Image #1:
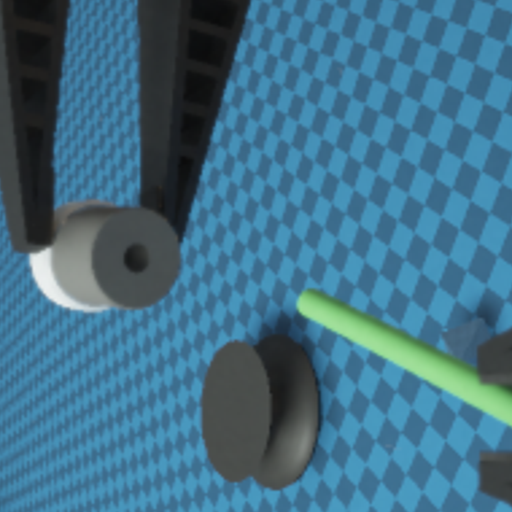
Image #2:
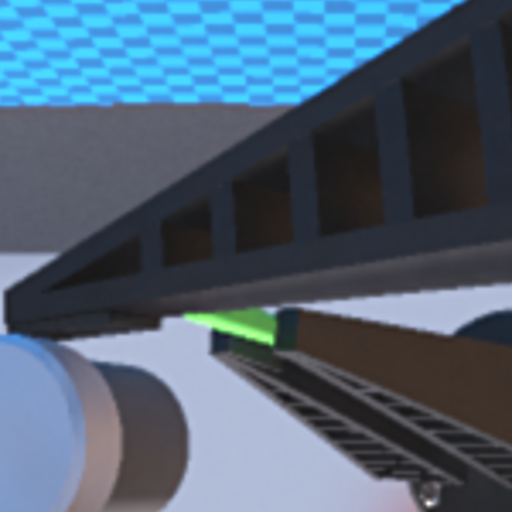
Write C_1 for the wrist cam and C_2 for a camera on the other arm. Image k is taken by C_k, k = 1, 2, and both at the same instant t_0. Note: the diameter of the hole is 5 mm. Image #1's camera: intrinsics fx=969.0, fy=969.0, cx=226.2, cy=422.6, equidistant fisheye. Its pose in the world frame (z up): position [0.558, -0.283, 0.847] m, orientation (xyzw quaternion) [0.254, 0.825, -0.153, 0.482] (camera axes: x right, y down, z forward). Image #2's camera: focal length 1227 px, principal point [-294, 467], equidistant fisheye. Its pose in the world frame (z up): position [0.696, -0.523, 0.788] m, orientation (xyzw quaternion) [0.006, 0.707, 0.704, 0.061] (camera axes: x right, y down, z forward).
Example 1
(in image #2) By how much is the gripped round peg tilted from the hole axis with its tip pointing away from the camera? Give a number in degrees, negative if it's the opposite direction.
-13
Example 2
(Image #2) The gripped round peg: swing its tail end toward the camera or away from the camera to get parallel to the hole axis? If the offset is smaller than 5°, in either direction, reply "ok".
Toward
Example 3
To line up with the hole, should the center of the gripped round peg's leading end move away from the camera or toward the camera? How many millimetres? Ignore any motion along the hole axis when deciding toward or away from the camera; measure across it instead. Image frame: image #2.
6.2 mm toward
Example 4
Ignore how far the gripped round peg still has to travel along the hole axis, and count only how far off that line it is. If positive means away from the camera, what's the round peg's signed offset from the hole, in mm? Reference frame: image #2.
+6.2 mm
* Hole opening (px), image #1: [136, 258]
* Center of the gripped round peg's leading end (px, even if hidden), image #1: [307, 300]
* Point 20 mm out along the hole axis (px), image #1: [197, 262]
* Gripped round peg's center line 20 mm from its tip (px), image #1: [389, 341]
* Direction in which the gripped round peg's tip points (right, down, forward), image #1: [-0.52, -0.39, 0.76]
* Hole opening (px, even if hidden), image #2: [122, 445]
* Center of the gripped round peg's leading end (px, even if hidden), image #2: [193, 302]
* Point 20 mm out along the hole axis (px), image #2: [205, 447]
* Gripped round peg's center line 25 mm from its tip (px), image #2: [238, 317]
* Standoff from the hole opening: 23.9 mm
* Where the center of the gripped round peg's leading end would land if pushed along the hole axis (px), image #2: [94, 280]
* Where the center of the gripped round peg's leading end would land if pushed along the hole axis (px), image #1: [226, 290]
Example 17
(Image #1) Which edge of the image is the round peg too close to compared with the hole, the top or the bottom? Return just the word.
bottom
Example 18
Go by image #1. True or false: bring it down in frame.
False
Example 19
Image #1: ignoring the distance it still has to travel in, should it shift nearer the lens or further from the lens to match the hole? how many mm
nearer the lens, 18.4 mm
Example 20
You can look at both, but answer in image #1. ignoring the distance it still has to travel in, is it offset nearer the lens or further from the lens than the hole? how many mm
further from the lens, 18.4 mm
